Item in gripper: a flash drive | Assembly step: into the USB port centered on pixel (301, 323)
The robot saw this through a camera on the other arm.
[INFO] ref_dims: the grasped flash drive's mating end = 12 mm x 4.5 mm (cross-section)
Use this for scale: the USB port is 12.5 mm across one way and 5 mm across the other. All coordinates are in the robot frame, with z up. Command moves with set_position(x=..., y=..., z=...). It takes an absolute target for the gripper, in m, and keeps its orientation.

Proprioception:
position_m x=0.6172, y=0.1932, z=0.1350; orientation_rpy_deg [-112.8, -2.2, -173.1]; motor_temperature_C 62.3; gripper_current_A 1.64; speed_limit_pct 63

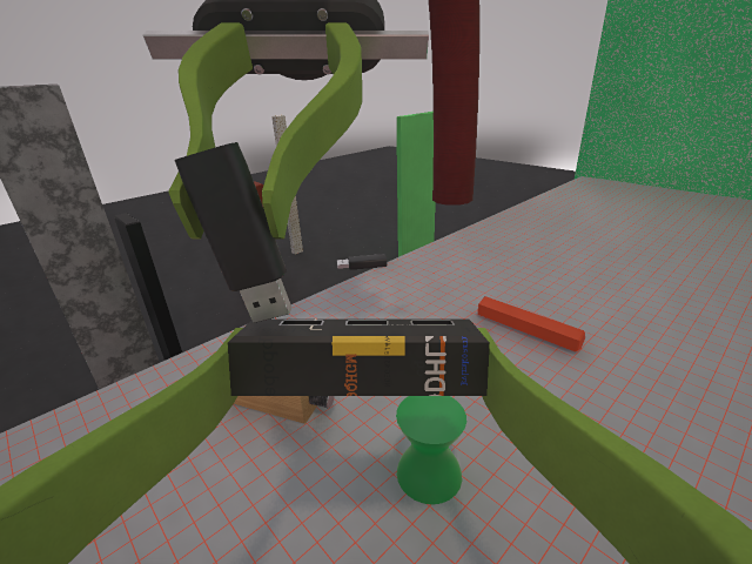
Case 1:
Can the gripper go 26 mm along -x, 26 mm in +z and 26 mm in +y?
set_position(x=0.5912, y=0.2192, z=0.1610)
